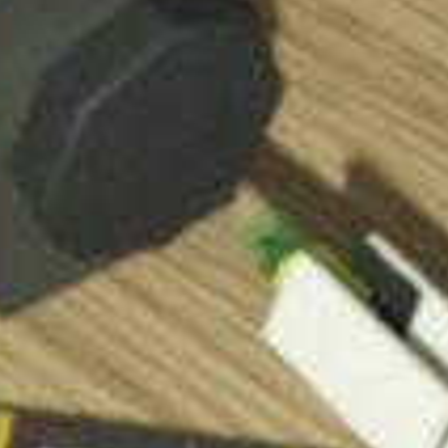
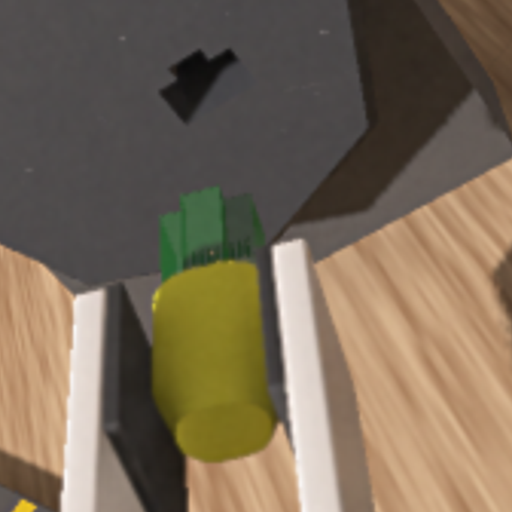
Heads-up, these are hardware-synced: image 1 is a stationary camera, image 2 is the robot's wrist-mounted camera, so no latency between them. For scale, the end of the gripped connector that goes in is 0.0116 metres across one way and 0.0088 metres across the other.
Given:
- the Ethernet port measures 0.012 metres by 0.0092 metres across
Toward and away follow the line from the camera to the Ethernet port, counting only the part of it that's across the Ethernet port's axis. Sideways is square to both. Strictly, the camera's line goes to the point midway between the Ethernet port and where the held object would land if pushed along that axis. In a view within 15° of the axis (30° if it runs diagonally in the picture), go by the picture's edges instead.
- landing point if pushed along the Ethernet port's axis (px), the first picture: (194, 162)
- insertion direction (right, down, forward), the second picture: [0.00, -0.61, 0.79]
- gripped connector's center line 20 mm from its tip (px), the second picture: (218, 331)
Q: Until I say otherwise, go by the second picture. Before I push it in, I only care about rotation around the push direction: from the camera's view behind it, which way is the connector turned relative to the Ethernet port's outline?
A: Clockwise
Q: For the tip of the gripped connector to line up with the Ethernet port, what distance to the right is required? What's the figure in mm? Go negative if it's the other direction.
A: 0.4
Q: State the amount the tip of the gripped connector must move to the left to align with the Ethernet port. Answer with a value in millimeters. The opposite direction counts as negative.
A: -0.4
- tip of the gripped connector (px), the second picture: (212, 223)
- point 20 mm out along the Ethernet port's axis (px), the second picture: (212, 173)
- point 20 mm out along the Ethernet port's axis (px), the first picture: (255, 199)
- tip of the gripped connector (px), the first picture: (259, 226)
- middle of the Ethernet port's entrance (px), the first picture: (203, 149)
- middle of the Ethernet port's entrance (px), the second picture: (207, 87)
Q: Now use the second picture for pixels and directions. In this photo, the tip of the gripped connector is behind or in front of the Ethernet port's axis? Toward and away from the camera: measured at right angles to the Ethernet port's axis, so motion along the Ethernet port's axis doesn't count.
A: behind
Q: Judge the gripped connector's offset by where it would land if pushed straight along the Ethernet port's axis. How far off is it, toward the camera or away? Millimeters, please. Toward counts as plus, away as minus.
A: -4.1 mm
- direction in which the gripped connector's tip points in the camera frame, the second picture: [0.00, -0.61, 0.79]
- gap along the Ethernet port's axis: 25.0 mm
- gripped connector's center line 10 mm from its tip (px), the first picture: (286, 252)
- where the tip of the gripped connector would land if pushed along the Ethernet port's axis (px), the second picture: (206, 112)
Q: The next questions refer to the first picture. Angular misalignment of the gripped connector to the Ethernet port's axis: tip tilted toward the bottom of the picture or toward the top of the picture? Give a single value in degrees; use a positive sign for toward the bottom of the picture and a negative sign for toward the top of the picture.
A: 0
